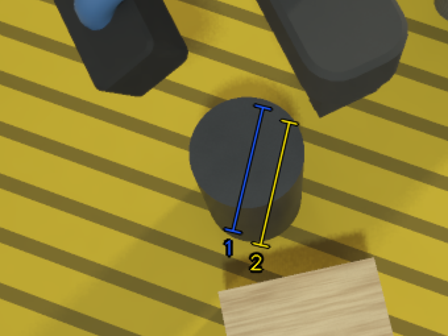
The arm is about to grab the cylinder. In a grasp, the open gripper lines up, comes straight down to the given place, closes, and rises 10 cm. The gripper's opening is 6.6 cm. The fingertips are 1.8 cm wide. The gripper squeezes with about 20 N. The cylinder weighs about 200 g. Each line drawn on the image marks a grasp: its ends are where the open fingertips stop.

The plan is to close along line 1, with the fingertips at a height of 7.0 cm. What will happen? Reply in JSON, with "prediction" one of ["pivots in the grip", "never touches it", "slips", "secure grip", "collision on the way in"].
{"prediction": "secure grip"}
